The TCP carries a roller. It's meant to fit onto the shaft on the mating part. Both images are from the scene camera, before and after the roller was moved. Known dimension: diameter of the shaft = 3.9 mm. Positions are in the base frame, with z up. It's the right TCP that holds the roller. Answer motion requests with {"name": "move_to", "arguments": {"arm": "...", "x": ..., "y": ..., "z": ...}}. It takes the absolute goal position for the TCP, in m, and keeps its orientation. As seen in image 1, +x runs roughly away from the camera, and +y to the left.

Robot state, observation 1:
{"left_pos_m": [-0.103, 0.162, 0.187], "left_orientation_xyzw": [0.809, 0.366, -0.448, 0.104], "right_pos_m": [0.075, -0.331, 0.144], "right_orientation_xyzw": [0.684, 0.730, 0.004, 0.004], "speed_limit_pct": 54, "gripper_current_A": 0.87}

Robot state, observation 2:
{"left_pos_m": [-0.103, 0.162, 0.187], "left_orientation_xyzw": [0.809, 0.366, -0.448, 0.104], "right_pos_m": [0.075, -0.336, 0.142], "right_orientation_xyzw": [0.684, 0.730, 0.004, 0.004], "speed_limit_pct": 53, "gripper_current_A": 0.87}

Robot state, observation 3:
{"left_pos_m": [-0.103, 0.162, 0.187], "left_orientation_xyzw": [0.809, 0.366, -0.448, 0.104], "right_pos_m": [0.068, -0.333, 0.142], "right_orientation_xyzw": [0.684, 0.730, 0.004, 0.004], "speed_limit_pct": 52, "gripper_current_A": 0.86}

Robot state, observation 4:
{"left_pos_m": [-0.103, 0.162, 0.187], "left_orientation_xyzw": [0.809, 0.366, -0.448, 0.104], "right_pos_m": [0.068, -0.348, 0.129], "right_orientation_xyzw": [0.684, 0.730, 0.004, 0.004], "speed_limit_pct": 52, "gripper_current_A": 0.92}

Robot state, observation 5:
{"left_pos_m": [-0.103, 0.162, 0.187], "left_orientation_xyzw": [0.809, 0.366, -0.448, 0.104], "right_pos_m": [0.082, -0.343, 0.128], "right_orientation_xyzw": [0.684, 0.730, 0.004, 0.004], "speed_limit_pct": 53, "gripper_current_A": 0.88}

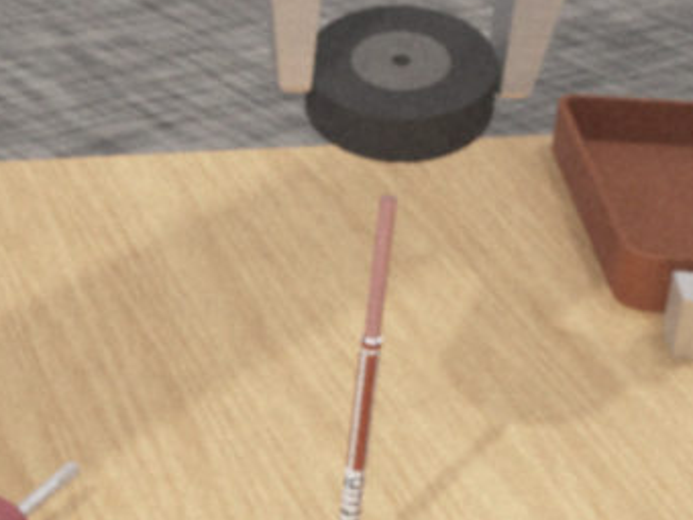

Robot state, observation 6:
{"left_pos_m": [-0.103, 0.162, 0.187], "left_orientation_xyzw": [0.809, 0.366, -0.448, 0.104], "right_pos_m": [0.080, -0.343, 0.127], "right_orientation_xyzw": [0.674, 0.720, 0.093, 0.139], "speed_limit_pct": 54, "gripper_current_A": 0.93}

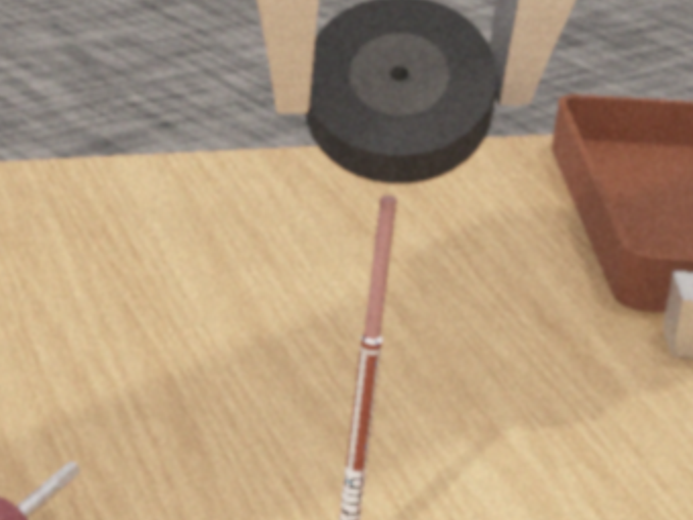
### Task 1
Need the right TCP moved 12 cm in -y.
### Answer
{"name": "move_to", "arguments": {"arm": "right", "x": 0.080, "y": -0.463, "z": 0.127}}
